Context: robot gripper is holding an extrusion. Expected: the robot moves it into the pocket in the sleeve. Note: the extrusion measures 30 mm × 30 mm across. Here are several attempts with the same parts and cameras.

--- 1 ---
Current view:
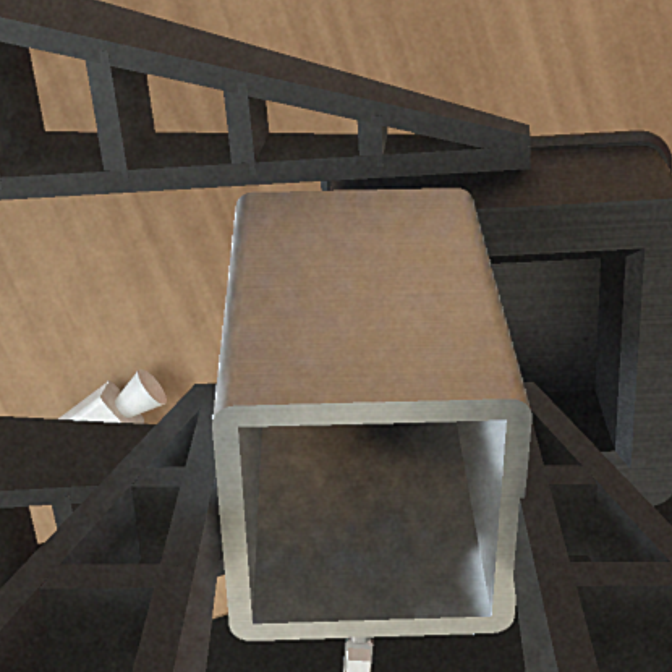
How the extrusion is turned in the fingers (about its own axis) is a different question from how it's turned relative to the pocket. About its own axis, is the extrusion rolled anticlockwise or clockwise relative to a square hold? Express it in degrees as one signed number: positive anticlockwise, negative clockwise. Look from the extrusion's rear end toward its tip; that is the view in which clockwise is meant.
0
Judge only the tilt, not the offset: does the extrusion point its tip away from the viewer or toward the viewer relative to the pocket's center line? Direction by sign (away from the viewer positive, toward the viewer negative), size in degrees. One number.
-4
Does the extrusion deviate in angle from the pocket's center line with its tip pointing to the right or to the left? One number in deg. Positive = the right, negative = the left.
-2
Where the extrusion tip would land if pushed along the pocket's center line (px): (355, 290)

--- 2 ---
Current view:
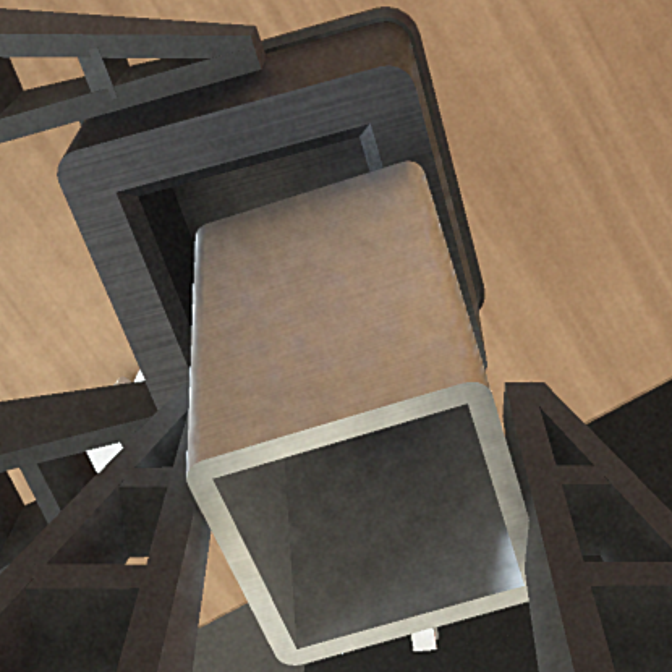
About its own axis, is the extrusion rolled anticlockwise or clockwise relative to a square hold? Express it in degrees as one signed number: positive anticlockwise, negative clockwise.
+16
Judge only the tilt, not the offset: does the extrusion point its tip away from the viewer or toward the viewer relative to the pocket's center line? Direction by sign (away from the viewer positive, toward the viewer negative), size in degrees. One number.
-3
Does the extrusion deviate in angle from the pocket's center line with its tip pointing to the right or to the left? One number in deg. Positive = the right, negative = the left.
-6
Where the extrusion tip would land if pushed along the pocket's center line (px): (340, 268)

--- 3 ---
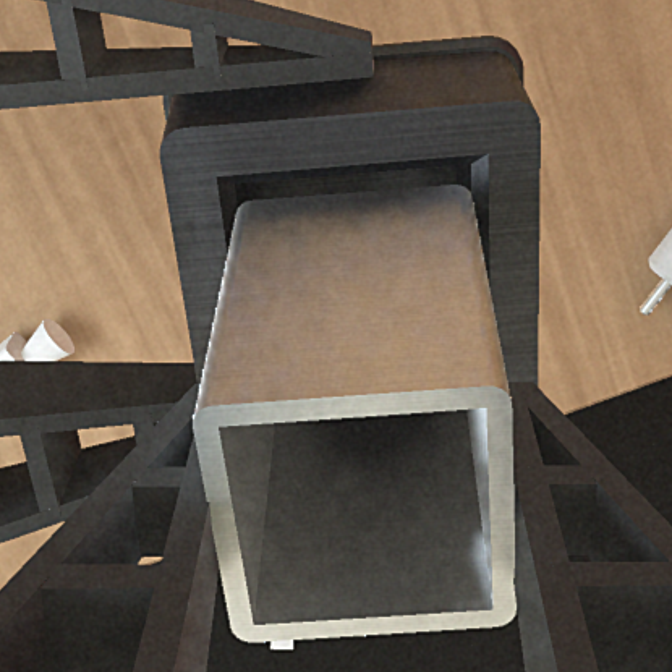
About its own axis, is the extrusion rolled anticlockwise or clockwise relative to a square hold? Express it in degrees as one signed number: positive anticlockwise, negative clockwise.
+5
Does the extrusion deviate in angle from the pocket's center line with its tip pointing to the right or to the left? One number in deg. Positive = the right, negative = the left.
+3
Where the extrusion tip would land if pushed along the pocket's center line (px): (361, 285)

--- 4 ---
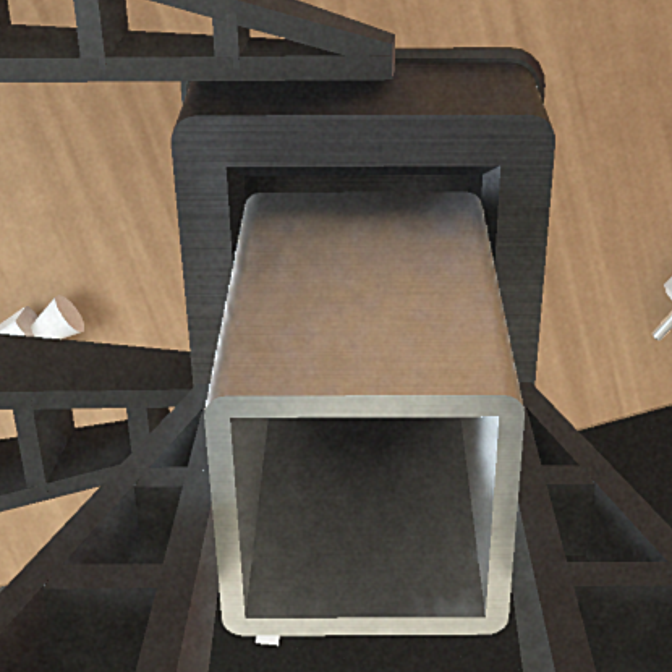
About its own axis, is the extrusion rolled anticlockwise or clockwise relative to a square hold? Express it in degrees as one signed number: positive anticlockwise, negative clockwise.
0
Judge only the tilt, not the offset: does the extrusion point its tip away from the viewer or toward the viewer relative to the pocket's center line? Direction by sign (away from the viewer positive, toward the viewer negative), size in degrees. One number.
0
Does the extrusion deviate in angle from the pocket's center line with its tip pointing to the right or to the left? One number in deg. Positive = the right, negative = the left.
0
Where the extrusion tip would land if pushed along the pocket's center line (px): (363, 288)

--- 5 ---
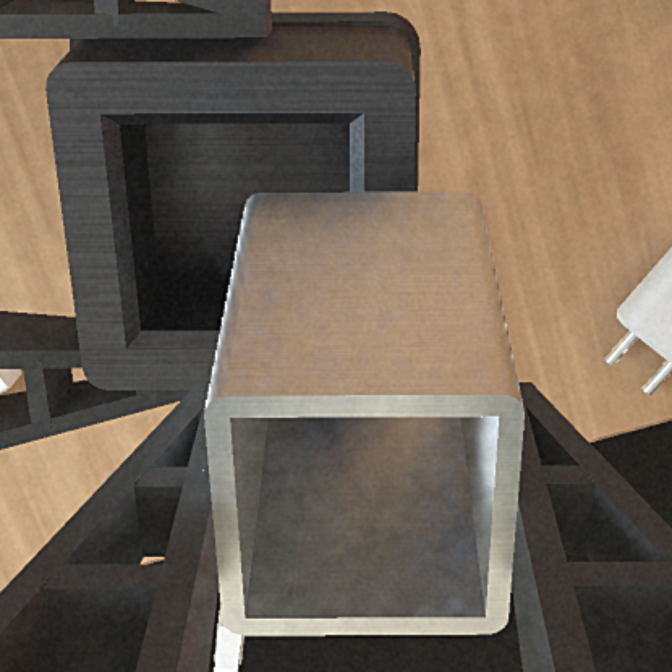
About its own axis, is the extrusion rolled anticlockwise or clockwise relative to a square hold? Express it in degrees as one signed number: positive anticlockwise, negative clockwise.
0
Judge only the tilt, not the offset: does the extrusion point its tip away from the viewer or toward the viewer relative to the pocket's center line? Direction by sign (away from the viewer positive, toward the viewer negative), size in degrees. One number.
-3
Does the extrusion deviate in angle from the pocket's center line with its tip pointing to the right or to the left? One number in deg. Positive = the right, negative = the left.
-1
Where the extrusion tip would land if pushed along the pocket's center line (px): (364, 265)

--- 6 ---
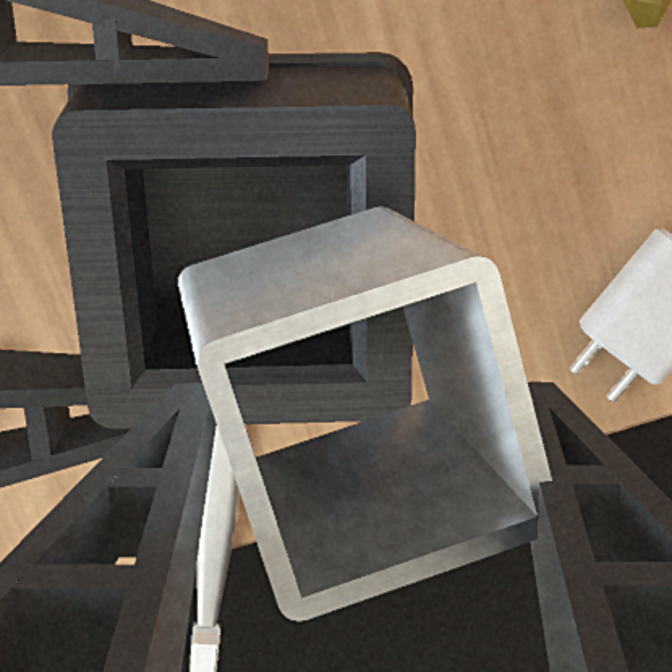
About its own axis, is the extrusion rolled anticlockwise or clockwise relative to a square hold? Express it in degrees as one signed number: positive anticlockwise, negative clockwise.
+16
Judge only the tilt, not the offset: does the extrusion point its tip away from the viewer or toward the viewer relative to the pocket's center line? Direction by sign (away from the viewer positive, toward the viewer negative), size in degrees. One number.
+15
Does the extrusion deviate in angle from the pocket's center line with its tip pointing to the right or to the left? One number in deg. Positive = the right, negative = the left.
-7
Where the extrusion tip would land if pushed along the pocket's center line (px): (315, 305)

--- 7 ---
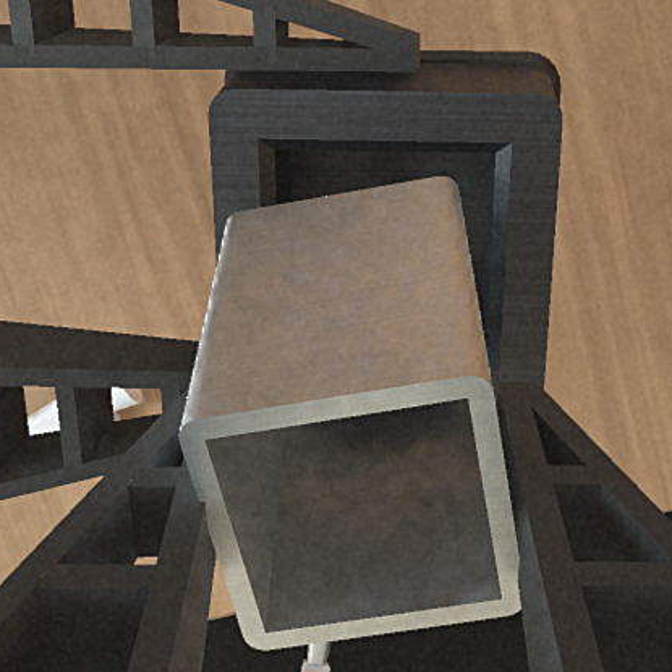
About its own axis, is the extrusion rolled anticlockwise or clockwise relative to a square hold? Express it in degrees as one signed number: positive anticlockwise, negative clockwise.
+10
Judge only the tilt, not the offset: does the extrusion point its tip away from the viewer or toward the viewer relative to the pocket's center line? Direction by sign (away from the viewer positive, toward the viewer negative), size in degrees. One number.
-6
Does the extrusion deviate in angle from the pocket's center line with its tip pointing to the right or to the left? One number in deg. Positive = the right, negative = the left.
-5
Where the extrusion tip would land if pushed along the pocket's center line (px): (367, 262)

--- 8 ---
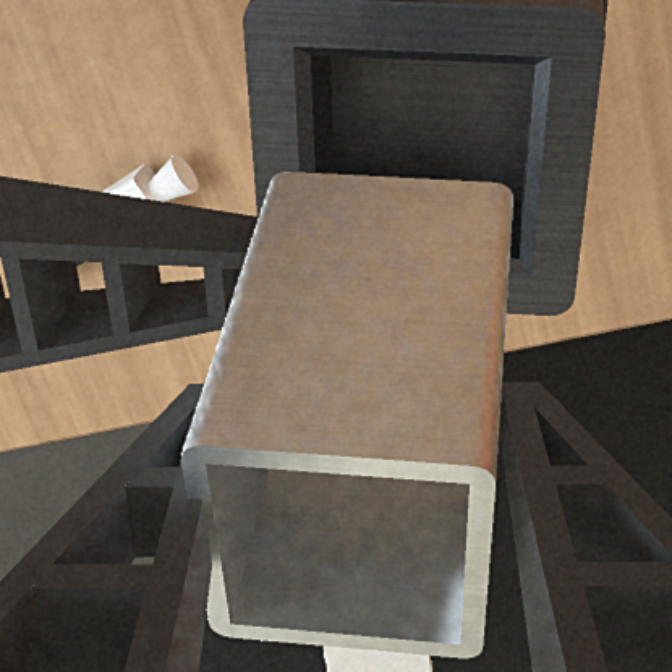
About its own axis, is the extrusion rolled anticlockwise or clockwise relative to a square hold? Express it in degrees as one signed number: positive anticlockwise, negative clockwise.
+1
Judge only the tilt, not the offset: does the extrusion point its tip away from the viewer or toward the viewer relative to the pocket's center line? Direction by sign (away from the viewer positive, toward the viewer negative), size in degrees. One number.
-4
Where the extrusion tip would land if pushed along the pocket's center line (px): (407, 189)
